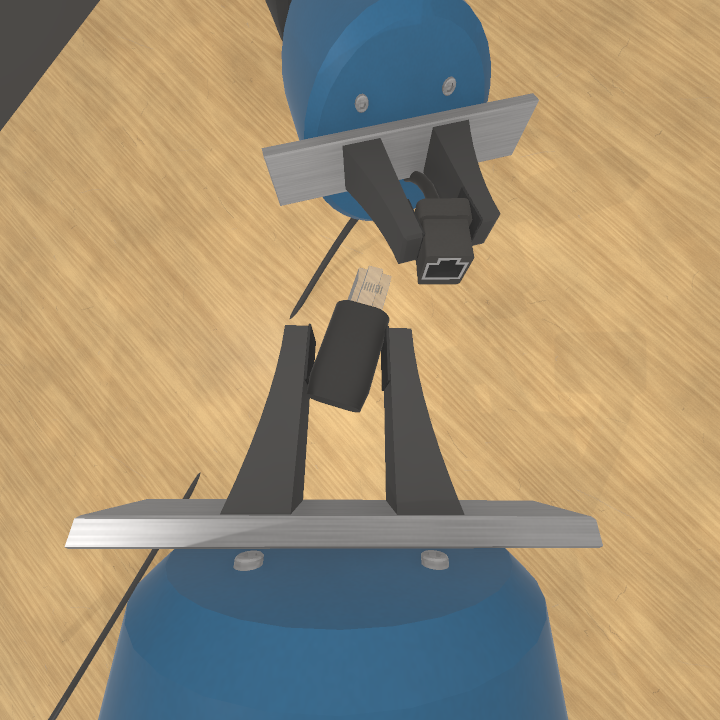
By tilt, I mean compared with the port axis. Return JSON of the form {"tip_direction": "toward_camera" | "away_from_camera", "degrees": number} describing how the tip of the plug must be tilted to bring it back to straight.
{"tip_direction": "toward_camera", "degrees": 4}
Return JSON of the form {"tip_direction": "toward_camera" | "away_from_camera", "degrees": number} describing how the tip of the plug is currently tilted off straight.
{"tip_direction": "away_from_camera", "degrees": 4}
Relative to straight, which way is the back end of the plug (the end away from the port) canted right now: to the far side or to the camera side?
Camera side
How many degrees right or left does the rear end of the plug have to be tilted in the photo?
15° right.
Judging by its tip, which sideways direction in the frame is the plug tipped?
Right
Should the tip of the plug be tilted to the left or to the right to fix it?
The tip should be tilted to the left.
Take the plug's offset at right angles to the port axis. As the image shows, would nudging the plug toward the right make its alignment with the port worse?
No
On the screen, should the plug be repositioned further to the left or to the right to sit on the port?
It should be repositioned further to the right.
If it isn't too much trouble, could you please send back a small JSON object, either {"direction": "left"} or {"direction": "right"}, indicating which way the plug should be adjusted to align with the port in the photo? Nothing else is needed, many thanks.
{"direction": "right"}
